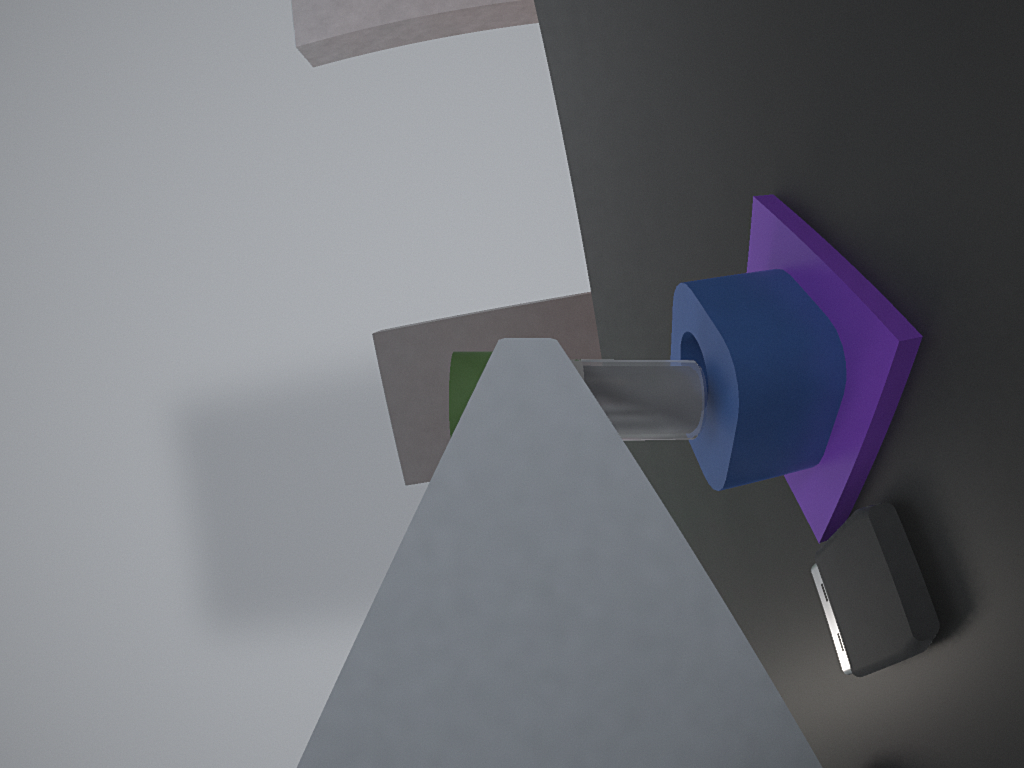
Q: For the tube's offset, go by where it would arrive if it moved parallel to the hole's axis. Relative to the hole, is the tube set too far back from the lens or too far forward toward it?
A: Too far forward toward the lens, 7 mm.
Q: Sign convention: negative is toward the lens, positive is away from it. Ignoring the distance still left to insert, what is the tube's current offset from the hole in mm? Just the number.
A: -7
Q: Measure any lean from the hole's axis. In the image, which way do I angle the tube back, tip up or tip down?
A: Tip up
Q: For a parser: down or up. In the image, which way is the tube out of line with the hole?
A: down
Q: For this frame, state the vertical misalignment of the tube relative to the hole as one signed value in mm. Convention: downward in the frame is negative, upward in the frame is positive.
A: -7 mm
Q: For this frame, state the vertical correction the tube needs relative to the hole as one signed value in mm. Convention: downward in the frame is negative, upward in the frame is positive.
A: +7 mm
